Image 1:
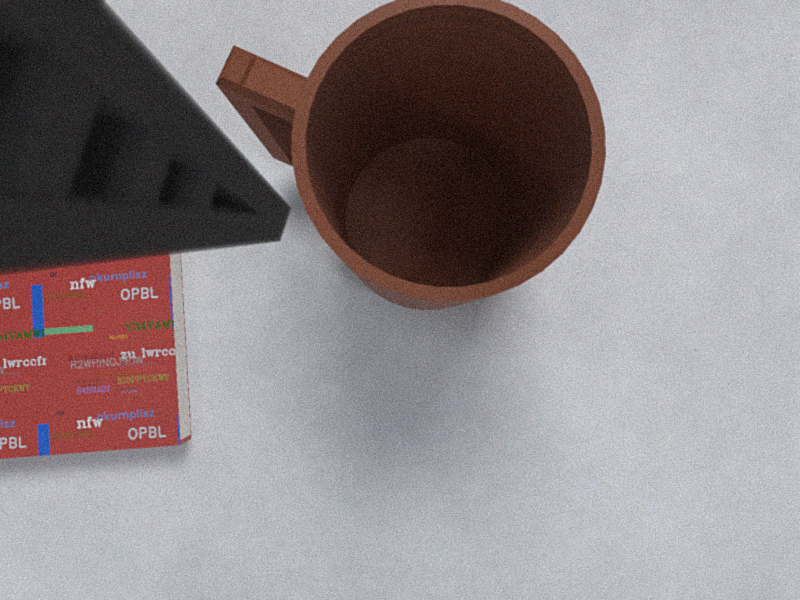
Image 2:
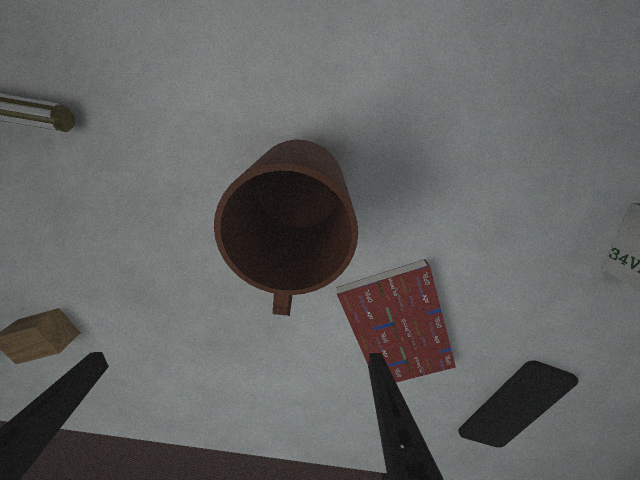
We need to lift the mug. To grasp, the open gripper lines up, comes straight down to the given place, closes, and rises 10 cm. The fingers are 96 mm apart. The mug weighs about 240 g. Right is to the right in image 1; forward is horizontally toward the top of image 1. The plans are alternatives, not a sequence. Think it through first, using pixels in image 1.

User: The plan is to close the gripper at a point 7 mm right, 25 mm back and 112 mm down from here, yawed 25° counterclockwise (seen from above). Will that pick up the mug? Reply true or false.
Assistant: Open fingertips: (393, 76) and (432, 358)
Their height above the table: 55 mm
Way in: clear.
The fingers overlap it by 46 mm from their tips.
Width at the pads: 76 mm
Once gripped, the pads press on it about 10° from head-on.
Weight: about 240 g
Center of mass: (418, 190), 4 mm horizontally from the middle of where it's gripped
The pads can hold that.
Answer: true

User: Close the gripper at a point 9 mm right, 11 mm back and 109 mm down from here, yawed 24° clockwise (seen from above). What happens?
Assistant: Open fingertips: (322, 280) and (512, 61)
Their height above the table: 58 mm
Way in: clear.
The fingers overlap it by 42 mm from their tips.
Width at the pads: 76 mm
Once gripped, the pads press on it head-on.
Weight: about 240 g
Center of mass: (418, 190), 4 mm horizontally from the middle of where it's gripped
The pads can hold that.
Answer: It's held firmly, and lifts cleanly.

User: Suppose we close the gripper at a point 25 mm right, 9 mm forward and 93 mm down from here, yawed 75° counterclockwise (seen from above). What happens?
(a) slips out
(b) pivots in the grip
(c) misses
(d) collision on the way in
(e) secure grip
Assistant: Open fingertips: (338, 5) and (609, 172)
Their height above the table: 74 mm
Way in: clear.
The fingers overlap it by 26 mm from their tips.
They meet a corner or a slope.
That's too steep for friction to hold.
Answer: a

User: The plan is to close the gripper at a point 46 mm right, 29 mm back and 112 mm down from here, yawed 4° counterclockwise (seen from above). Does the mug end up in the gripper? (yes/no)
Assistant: Open fingertips: (498, 366) and (561, 88)
Their height above the table: 55 mm
Way in: clear.
The fingers overlap it by 46 mm from their tips.
They meet a corner or a slope.
That's too steep for friction to hold.
Answer: no
